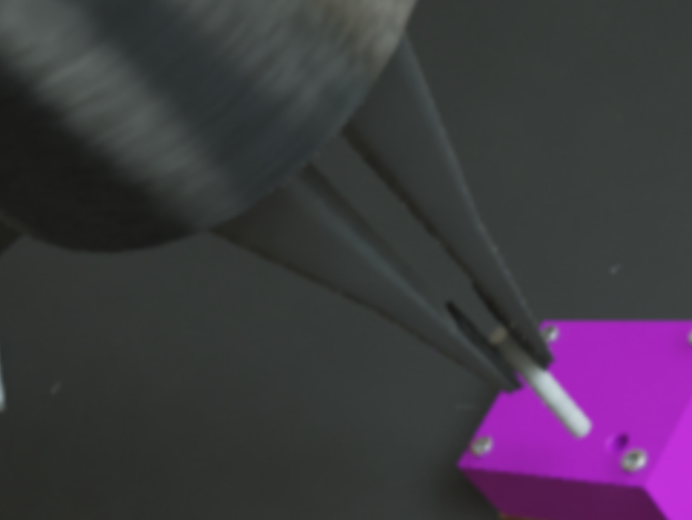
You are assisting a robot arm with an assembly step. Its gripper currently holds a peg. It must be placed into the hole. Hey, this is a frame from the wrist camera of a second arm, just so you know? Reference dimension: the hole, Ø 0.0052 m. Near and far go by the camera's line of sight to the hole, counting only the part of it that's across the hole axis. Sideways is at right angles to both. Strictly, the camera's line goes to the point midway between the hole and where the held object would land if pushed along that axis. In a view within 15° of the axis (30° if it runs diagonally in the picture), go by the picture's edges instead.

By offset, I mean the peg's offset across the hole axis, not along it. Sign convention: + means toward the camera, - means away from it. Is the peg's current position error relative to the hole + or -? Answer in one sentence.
The error is +.
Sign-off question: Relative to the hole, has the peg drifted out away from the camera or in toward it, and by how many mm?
In toward the camera, 1.7 mm
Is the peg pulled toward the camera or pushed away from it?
pulled
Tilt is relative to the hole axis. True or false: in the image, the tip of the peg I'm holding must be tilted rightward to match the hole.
False
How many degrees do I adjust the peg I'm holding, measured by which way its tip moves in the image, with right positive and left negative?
-3°
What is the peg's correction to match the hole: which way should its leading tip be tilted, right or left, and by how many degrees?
Left, 3 degrees
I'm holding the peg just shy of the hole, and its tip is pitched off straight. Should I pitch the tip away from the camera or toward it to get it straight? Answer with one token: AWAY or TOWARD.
AWAY
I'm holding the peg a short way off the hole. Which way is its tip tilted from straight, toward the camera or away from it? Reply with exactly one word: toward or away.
toward
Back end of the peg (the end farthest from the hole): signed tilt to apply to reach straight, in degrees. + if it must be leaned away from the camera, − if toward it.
-3°
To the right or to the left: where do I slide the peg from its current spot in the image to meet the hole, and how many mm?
To the right, 4.6 mm
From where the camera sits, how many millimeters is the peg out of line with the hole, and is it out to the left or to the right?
4.6 mm, to the left
